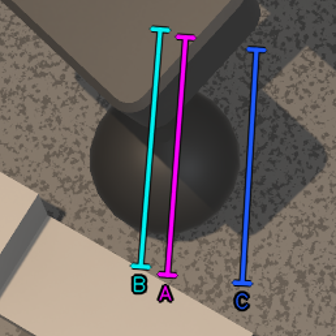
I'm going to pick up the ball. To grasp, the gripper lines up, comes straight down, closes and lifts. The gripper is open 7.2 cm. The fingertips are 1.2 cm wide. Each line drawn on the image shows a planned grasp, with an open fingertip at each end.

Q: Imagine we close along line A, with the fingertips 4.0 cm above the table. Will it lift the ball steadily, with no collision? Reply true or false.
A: false
